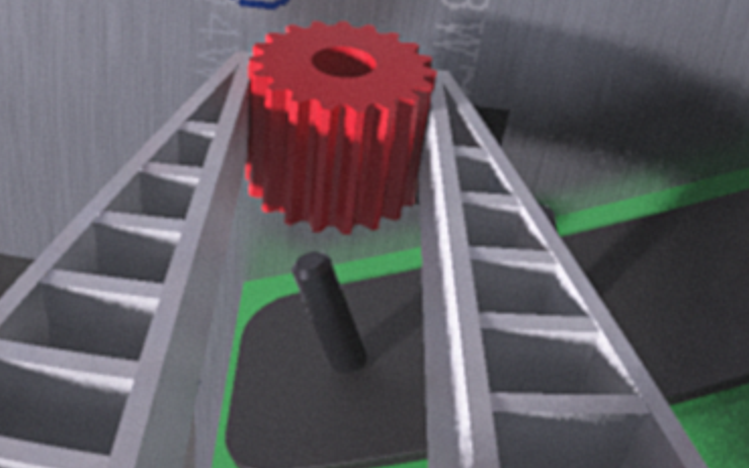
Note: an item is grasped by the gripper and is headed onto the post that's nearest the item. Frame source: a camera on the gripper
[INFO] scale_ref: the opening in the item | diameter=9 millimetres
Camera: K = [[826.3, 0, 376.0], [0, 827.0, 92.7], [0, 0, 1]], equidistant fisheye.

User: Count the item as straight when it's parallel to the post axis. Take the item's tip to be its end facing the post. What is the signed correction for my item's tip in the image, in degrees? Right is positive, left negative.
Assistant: 18.8°

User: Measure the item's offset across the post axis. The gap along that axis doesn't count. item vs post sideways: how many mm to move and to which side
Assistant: 7.6 mm, left

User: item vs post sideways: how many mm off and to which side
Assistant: 7.6 mm, right

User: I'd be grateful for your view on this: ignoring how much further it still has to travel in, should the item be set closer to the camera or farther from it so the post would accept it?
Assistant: closer

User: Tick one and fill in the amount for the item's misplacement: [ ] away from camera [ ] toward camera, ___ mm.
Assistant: Away from camera, 1.2 mm

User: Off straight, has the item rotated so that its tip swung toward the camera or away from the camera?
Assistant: Away from the camera

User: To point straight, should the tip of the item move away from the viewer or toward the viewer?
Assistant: toward

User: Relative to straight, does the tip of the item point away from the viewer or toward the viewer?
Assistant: away
